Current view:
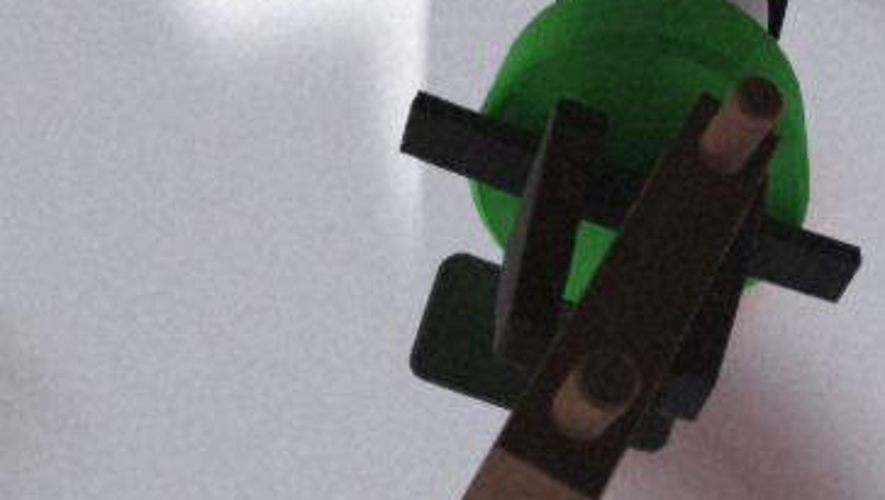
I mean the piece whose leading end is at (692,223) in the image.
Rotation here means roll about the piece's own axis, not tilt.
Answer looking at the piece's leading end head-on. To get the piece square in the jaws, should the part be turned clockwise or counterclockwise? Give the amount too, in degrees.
counterclockwise, 13.1°
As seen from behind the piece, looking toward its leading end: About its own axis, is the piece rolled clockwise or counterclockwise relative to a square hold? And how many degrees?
counterclockwise, 13.1°
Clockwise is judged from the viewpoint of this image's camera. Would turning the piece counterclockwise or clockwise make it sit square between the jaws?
counterclockwise
